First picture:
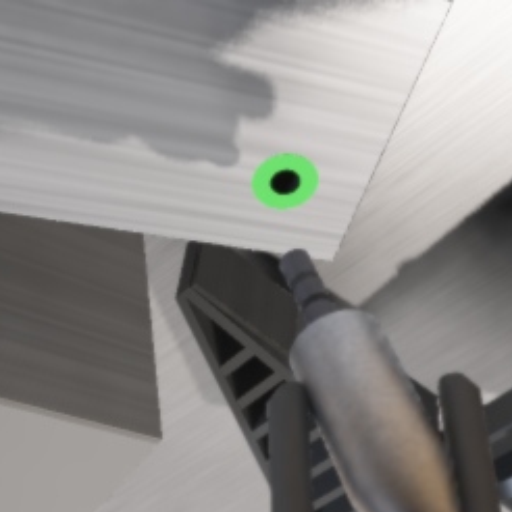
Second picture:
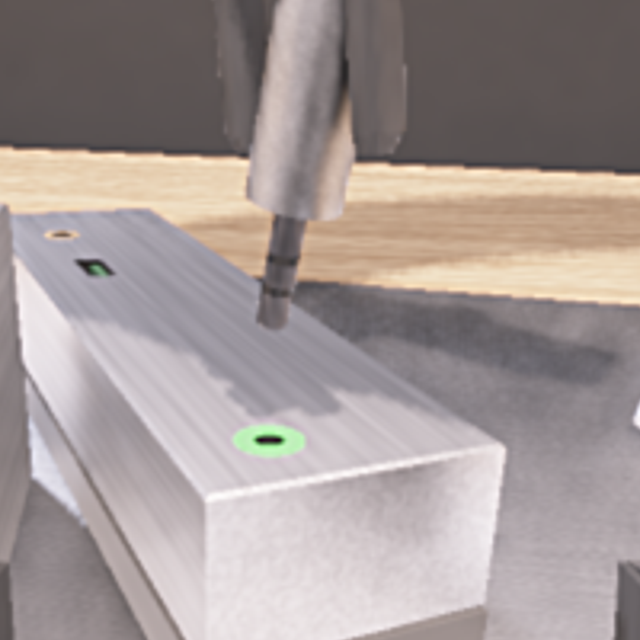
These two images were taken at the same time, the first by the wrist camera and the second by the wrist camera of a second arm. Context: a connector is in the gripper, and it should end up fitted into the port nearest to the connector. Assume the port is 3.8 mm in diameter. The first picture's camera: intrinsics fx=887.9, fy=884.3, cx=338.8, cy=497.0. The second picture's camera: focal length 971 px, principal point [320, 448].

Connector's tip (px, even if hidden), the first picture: [293, 258]
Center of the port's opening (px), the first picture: [285, 182]
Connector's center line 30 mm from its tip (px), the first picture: [394, 466]
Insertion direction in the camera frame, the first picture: [-0.17, -0.85, 0.50]
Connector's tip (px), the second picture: [270, 327]
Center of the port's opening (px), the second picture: [269, 440]
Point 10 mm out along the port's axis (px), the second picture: [271, 357]
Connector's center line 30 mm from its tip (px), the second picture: [324, 37]
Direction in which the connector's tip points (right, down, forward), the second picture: [-0.20, 0.85, 0.50]
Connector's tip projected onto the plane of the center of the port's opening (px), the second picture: [267, 436]
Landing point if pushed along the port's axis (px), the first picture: [276, 178]
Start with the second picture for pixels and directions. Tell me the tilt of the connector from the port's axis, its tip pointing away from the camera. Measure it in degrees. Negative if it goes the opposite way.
6
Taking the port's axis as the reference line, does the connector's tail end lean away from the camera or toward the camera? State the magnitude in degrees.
Toward, 6 degrees
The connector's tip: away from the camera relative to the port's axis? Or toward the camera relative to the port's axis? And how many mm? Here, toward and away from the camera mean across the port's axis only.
Away, 1.1 mm
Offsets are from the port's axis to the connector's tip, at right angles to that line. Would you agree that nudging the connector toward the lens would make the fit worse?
No
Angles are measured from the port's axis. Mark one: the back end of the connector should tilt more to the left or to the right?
left
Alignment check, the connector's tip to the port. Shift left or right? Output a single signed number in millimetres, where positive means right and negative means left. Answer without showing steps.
0.3
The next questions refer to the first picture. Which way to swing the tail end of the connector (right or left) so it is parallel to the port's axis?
Left
